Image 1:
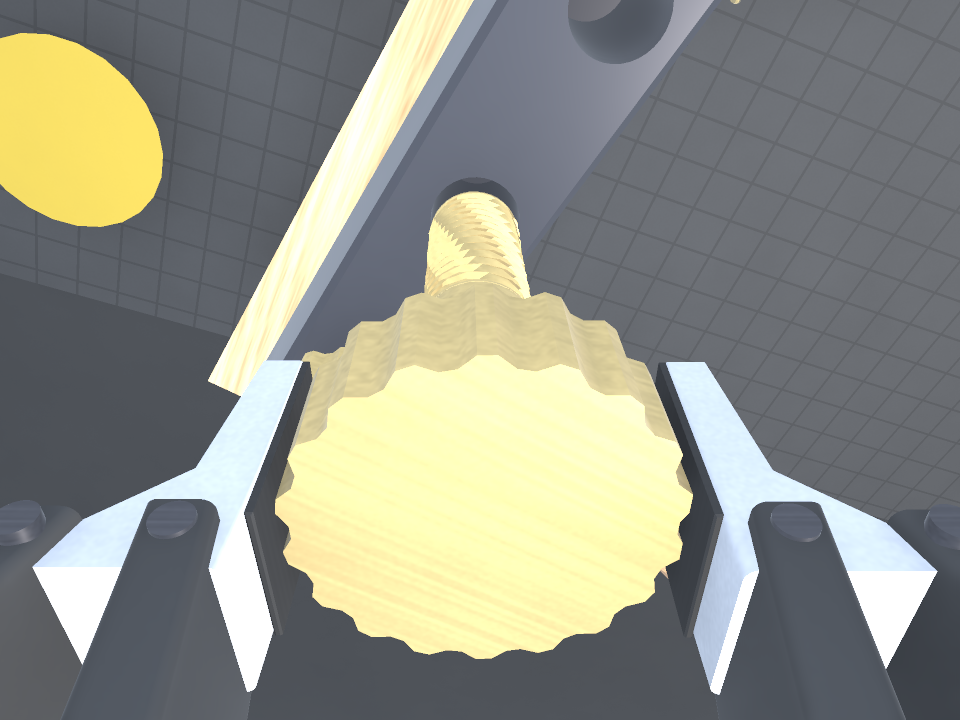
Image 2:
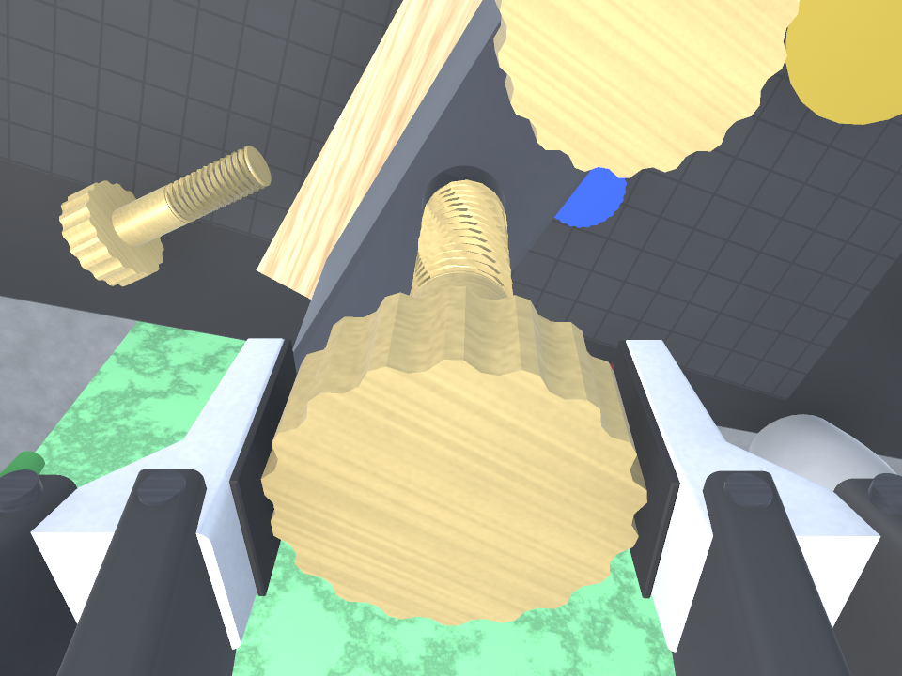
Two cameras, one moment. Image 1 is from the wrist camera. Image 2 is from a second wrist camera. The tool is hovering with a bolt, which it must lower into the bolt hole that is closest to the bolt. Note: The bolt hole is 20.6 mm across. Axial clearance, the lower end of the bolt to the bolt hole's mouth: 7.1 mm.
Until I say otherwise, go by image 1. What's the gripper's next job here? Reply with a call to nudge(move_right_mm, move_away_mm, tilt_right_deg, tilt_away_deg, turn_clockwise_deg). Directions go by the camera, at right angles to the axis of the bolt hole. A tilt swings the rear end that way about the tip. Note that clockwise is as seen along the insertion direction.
nudge(0.2, 0.2, -2, 2, 0)
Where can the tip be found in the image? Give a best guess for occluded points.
[474, 232]
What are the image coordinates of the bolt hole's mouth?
[475, 220]
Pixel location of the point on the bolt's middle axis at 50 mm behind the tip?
[478, 349]
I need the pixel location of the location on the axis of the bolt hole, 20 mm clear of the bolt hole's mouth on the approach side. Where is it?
[474, 258]
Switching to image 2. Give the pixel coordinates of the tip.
[464, 218]
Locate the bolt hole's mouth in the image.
[463, 206]
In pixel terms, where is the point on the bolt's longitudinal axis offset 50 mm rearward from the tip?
[459, 336]
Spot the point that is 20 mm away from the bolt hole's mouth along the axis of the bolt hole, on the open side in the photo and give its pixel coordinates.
[464, 240]
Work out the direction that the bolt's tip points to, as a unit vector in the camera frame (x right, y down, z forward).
[0.03, -0.56, 0.83]
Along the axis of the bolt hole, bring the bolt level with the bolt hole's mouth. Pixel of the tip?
[464, 207]
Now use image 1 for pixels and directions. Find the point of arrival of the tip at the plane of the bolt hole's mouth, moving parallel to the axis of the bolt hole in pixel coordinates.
[474, 219]
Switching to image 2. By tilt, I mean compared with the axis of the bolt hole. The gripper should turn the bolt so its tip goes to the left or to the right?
So the tip goes to the left.
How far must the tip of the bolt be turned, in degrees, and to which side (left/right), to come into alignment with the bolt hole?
2 degrees, left
